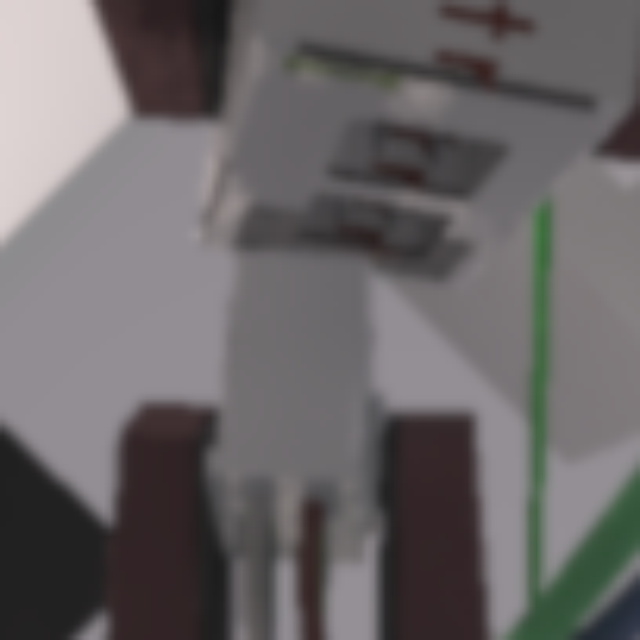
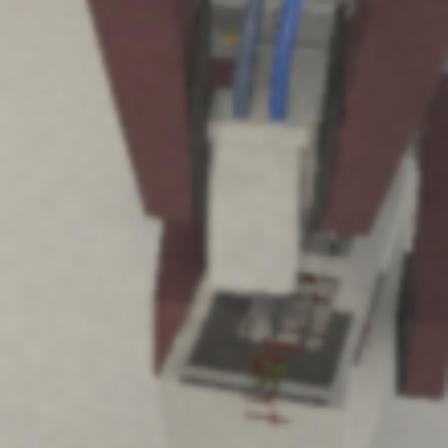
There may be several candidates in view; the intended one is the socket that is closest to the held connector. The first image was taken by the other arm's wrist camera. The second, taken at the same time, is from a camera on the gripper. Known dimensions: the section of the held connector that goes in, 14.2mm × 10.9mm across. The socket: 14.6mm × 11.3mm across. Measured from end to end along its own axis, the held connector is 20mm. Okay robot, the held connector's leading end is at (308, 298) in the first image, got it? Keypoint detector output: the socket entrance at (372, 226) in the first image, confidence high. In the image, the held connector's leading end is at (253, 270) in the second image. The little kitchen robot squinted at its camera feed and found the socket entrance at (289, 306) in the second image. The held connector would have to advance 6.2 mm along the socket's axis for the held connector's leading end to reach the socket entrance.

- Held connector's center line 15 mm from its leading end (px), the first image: (293, 465)
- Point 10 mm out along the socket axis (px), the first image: (358, 349)
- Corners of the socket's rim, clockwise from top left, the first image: (315, 190), (458, 215), (423, 259), (293, 237)
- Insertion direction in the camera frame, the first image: [0.12, -0.99, -0.03]
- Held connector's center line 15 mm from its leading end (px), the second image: (258, 150)
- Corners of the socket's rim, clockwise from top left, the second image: (261, 266), (342, 278), (319, 349), (234, 336)
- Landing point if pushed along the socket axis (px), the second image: (254, 309)
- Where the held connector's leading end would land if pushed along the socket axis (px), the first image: (316, 222)
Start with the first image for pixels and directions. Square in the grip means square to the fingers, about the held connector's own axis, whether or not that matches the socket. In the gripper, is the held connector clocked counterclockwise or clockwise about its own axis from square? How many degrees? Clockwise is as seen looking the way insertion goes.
Clockwise, 1°
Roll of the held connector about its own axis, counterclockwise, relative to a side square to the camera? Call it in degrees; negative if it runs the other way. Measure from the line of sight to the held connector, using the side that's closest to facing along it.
6
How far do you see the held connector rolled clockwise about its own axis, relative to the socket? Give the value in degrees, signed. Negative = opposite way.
-12
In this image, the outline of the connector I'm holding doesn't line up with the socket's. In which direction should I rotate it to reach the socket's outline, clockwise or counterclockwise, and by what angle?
Clockwise, 12°.
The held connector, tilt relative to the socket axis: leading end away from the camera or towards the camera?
Away
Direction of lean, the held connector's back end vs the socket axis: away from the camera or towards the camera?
Towards
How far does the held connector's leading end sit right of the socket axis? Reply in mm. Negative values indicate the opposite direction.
-4.6
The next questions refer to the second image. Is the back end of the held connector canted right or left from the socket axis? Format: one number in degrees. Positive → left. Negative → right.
-4
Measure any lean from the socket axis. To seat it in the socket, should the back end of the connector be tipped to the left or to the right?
left
